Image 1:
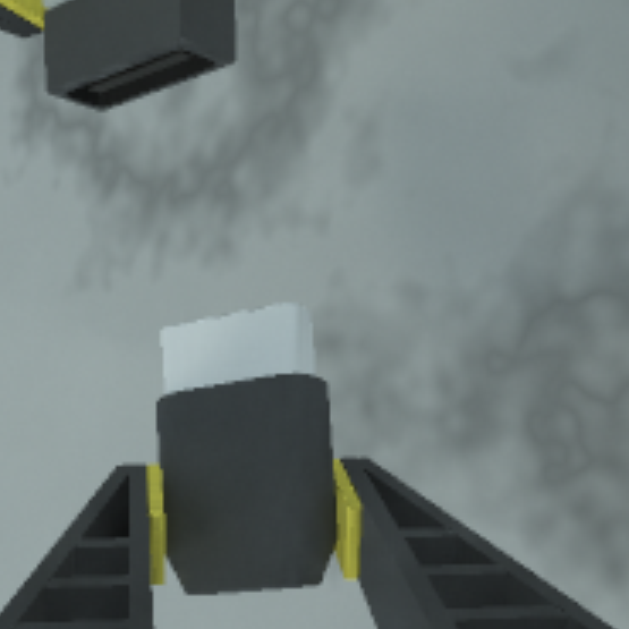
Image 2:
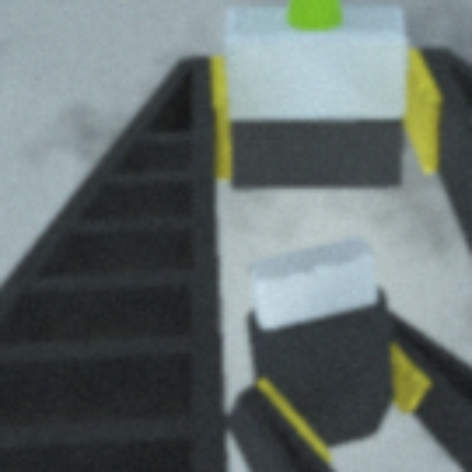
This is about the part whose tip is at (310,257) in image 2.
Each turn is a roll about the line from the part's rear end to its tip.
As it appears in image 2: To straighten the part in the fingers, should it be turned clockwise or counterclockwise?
counterclockwise
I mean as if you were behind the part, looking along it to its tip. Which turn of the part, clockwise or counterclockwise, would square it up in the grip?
clockwise
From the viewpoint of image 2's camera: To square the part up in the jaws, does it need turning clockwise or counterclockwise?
counterclockwise
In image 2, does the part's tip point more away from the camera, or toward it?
toward
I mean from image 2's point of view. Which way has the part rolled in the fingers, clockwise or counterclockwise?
clockwise
